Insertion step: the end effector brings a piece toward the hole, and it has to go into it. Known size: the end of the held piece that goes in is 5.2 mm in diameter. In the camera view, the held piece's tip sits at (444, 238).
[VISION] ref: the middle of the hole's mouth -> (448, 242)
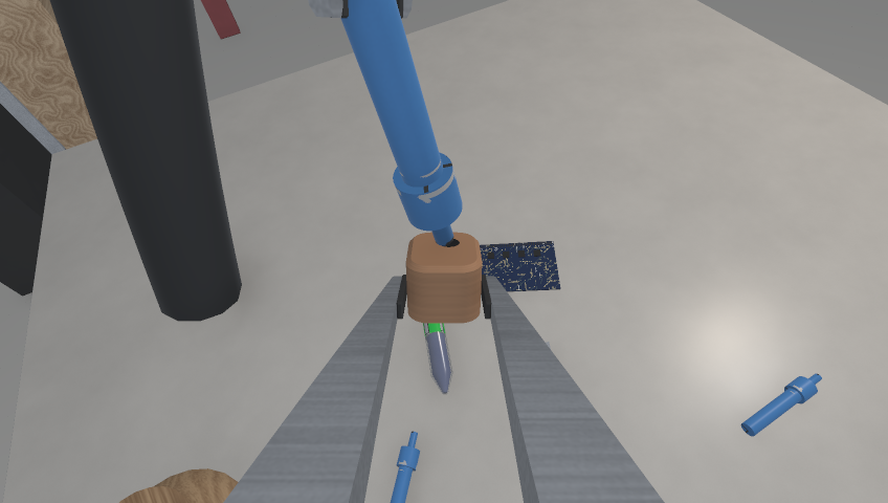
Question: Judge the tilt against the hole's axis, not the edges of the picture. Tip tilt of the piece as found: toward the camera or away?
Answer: As found, the tip is tilted 26° away from the camera.
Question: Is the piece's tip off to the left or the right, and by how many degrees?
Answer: The right, 12°
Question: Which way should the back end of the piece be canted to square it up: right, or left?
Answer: It should be canted right.
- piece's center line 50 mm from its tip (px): (388, 71)
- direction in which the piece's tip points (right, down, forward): [0.21, 0.61, 0.77]
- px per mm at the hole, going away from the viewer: 1.5
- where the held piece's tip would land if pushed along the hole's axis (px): (444, 243)
